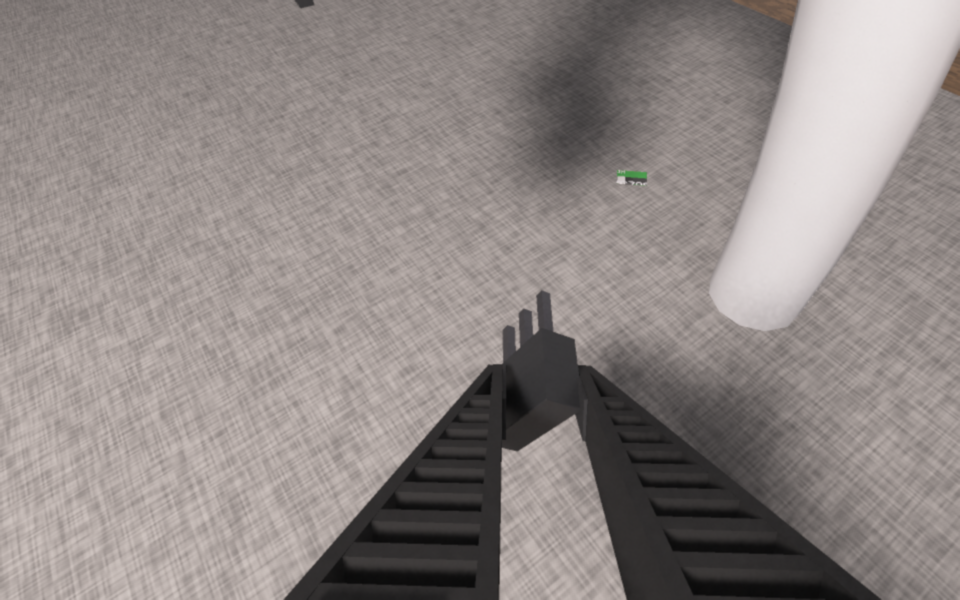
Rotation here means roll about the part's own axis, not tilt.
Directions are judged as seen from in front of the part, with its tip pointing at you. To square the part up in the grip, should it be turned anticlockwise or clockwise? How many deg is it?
30° clockwise

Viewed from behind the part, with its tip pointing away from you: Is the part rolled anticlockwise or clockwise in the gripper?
Clockwise

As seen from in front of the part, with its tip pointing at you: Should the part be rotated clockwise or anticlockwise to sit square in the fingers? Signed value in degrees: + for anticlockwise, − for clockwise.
-30
